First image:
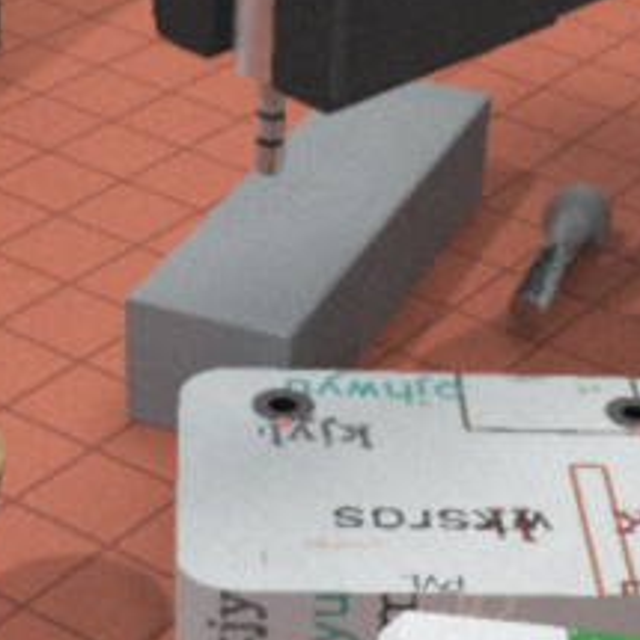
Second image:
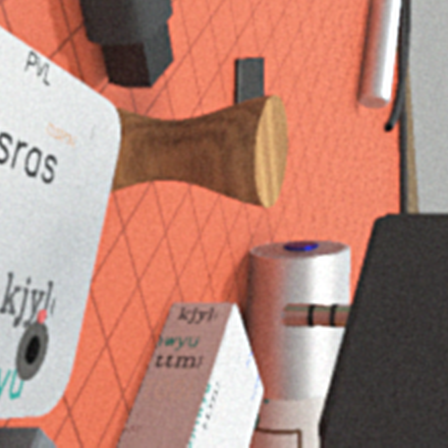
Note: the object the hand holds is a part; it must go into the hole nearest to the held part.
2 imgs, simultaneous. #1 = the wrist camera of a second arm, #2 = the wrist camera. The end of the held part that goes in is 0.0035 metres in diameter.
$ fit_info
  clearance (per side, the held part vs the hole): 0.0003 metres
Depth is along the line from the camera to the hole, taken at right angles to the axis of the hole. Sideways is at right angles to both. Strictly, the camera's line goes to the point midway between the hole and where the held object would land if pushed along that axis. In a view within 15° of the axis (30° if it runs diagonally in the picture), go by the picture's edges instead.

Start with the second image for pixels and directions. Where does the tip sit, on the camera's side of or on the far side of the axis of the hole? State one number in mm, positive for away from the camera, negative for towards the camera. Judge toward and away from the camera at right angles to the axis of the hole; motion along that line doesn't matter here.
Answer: +3.6

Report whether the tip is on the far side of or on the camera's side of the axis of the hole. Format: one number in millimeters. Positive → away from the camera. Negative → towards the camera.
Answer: +3.6

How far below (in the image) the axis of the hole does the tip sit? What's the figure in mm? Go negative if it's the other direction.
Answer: -5.4

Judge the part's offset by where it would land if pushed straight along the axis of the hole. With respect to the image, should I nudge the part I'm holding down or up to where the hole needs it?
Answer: down
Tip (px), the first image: (268, 172)
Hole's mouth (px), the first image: (283, 405)
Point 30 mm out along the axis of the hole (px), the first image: (292, 206)
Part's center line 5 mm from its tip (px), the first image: (270, 135)
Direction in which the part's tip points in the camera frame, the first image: [-0.08, 0.81, 0.58]
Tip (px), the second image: (283, 315)
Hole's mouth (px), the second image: (32, 350)
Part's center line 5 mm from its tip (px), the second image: (314, 315)
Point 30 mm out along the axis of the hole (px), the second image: (225, 351)
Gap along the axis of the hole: 37.3 mm
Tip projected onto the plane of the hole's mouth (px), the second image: (52, 313)
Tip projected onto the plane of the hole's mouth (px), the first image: (258, 426)
